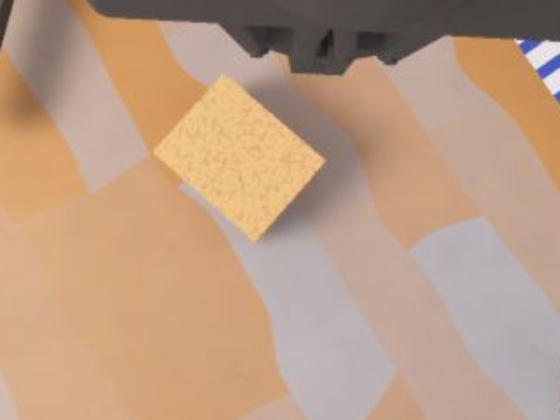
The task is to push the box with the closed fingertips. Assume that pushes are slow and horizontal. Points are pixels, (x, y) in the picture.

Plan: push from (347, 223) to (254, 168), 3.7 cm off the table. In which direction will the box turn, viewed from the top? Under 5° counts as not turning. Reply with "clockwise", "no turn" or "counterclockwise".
no turn
